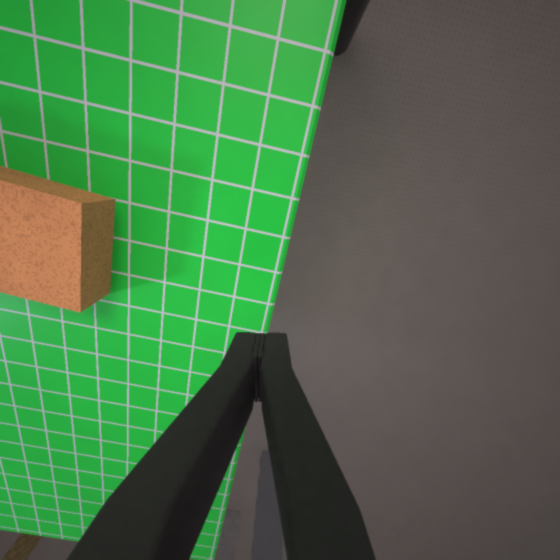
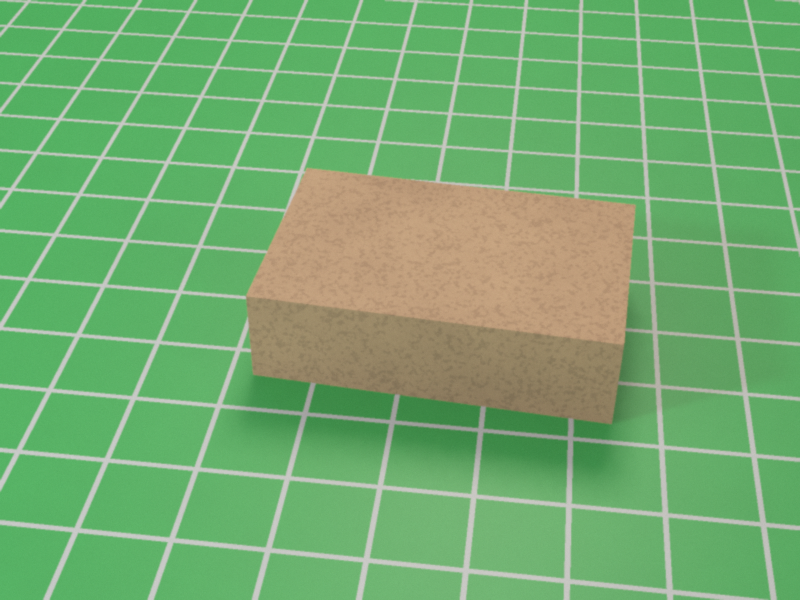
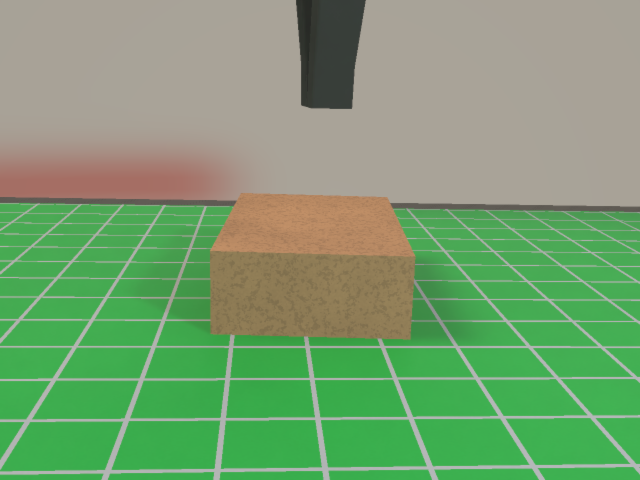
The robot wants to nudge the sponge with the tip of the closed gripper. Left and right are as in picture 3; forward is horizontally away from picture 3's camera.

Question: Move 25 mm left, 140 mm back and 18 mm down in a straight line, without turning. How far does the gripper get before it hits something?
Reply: All the way
